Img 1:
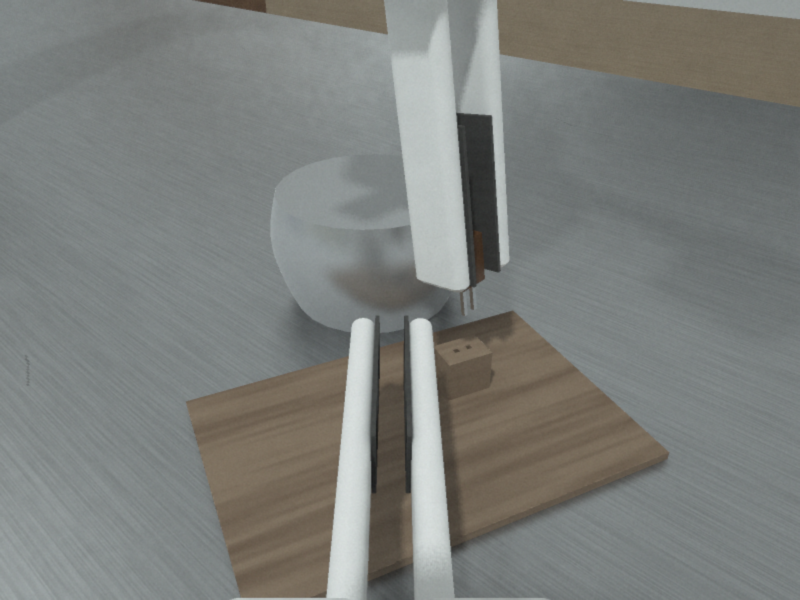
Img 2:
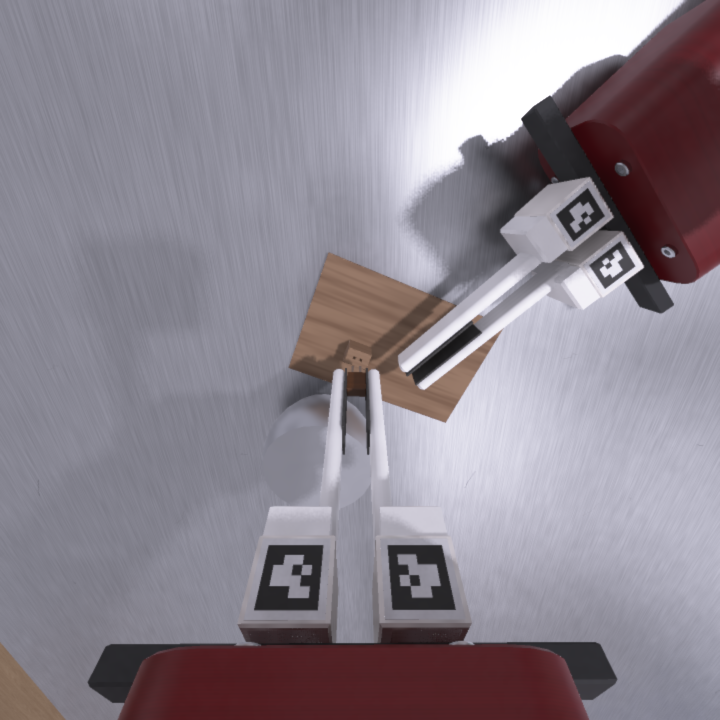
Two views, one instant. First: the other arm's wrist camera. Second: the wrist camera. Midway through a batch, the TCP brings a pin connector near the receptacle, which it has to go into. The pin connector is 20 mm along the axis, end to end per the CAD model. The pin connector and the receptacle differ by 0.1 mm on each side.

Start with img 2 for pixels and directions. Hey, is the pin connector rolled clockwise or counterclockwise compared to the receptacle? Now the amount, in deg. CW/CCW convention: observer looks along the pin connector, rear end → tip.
21 degrees counterclockwise
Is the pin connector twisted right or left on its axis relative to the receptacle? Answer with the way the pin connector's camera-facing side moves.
Left
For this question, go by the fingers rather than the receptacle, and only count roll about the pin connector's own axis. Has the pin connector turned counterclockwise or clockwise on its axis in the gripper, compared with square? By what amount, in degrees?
0 degrees
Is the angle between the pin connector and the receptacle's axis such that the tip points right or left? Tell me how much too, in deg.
0 degrees
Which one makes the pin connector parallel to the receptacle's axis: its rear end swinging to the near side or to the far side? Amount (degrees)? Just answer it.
8 degrees to the near side
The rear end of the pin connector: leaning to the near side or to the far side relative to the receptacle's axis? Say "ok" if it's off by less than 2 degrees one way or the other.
Far side
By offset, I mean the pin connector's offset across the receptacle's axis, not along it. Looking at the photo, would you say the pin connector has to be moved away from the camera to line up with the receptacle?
Yes
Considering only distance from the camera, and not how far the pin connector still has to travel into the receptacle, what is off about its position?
It is too close to the camera
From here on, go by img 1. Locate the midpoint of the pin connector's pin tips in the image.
(469,311)
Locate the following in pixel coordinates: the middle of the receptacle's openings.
(462,348)
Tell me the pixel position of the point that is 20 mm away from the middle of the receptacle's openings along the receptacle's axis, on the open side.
(466,279)
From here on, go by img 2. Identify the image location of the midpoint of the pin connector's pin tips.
(356,366)
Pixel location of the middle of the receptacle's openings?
(357,359)
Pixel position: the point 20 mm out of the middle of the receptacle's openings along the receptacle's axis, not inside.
(357,377)
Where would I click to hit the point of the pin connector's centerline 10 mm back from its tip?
(356,379)
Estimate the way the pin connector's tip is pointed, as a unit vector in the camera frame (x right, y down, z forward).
[-0.01, -0.54, 0.84]
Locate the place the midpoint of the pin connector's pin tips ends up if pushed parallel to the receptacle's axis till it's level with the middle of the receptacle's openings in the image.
(356,357)
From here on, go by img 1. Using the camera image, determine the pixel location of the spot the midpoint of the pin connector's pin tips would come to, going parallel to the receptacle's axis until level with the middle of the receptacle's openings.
(467,349)
